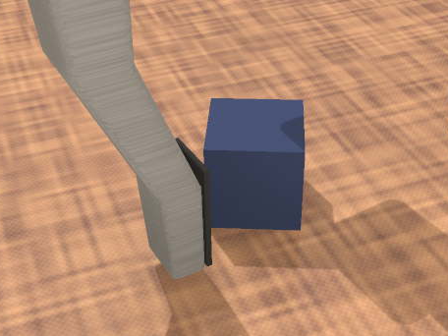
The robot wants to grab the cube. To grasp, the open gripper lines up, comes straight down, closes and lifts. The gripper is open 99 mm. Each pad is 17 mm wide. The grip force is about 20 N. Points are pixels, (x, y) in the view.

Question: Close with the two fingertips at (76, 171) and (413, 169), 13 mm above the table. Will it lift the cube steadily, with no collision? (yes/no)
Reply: yes
